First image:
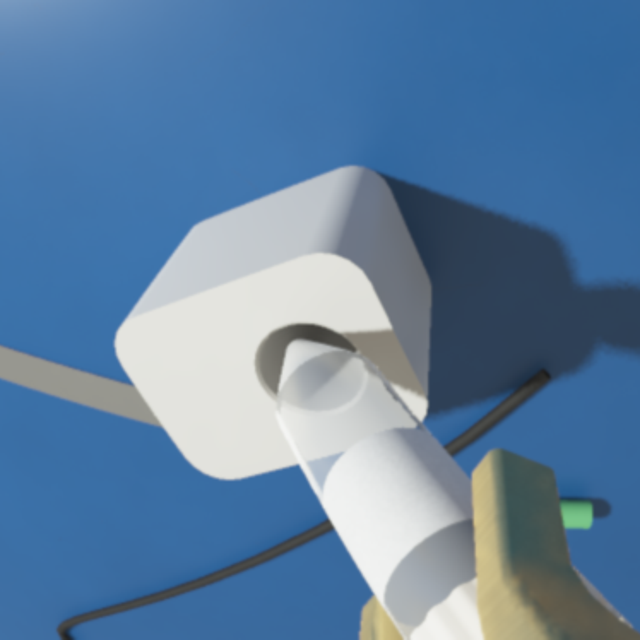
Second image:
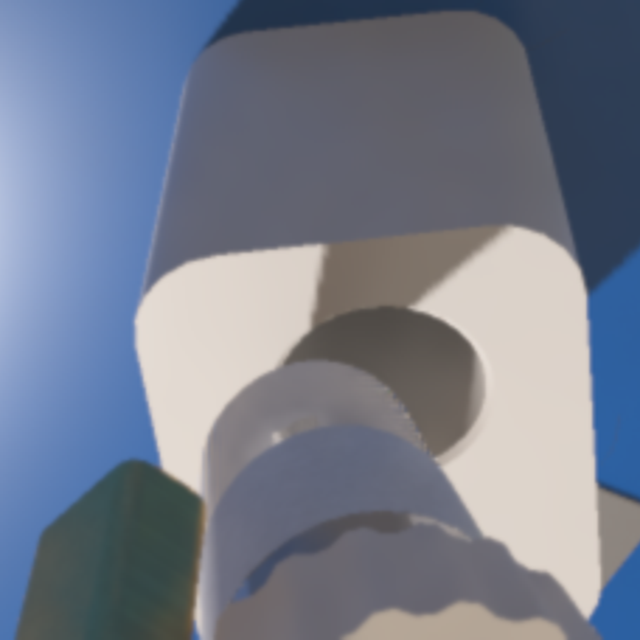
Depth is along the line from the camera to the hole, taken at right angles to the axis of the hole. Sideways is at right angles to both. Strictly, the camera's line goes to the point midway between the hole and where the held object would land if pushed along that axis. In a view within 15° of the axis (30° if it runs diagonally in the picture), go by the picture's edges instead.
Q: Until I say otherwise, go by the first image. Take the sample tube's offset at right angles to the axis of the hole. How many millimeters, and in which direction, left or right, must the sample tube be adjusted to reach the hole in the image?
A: 3.7 mm, right
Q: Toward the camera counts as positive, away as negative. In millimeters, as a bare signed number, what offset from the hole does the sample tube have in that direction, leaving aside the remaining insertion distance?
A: 9.0
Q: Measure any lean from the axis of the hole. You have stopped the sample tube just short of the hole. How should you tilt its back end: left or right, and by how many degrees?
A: Left, 26°
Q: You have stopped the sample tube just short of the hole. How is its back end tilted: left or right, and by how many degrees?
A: Right, 26°
